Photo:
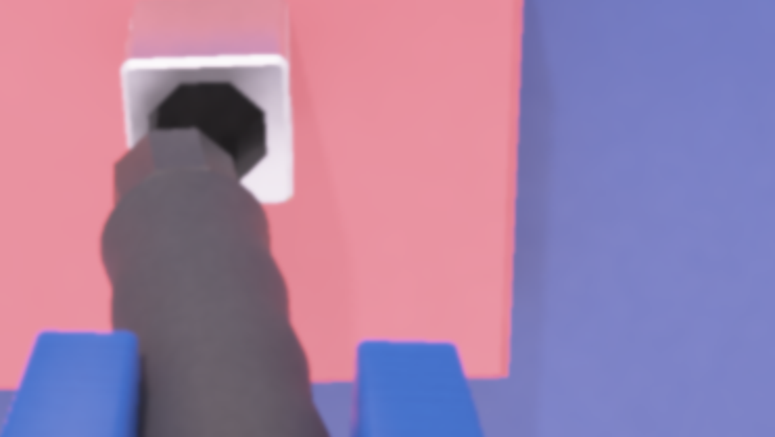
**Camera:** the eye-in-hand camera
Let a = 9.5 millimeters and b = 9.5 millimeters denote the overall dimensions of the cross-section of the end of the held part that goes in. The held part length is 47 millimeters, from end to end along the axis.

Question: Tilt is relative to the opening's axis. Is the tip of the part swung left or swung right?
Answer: It's swung left.
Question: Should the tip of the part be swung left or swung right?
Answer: It should be swung right.
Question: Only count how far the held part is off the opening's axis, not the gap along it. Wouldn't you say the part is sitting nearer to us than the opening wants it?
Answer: No
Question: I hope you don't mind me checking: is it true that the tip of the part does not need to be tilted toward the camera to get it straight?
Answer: Yes
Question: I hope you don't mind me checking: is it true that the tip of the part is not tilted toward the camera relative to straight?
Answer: No
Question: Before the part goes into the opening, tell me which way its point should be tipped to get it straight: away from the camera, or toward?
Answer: Away
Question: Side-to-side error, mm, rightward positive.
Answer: -3 mm
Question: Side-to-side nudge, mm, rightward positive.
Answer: 3 mm
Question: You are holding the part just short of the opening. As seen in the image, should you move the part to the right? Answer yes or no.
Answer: Yes
